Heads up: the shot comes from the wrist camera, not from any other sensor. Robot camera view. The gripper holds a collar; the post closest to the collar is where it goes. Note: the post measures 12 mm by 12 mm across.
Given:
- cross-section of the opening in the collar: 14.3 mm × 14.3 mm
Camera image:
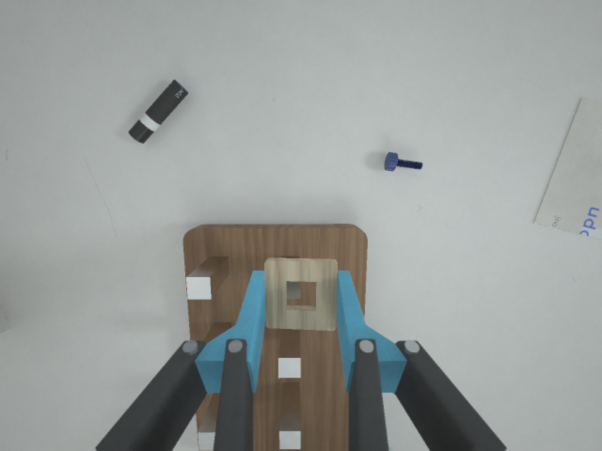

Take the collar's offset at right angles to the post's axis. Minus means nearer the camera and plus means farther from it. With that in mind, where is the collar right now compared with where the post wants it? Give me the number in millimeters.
-2.2 mm
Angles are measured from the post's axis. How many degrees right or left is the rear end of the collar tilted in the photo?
5° left.
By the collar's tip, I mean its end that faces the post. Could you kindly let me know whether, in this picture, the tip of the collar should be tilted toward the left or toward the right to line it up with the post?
The tip should be tilted toward the left.
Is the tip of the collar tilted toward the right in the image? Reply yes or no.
yes
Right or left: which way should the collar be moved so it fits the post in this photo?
left
